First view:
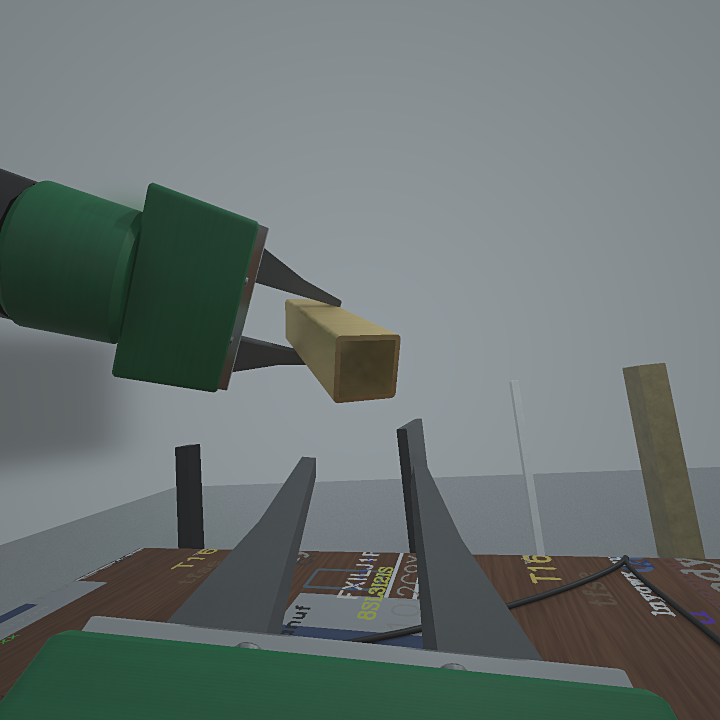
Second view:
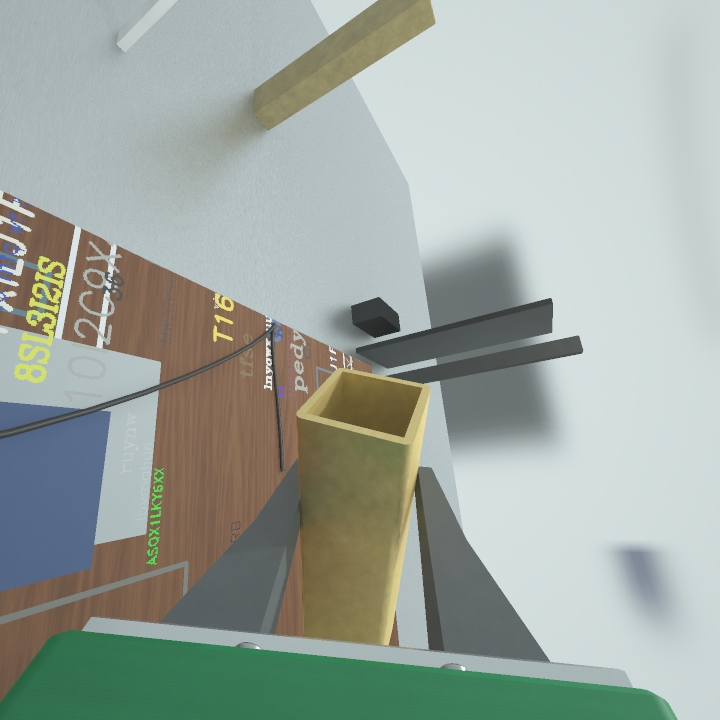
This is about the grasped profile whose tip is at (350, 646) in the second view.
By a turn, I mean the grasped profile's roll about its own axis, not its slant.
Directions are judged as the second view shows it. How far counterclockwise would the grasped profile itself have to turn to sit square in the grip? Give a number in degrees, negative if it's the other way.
15
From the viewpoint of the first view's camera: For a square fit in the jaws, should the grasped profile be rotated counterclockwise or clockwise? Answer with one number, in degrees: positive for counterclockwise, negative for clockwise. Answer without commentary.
-15
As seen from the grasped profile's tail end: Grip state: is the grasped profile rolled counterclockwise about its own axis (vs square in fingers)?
No
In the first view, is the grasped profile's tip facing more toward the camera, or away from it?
Toward
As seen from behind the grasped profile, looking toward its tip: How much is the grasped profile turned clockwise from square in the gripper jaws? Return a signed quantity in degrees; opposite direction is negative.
15
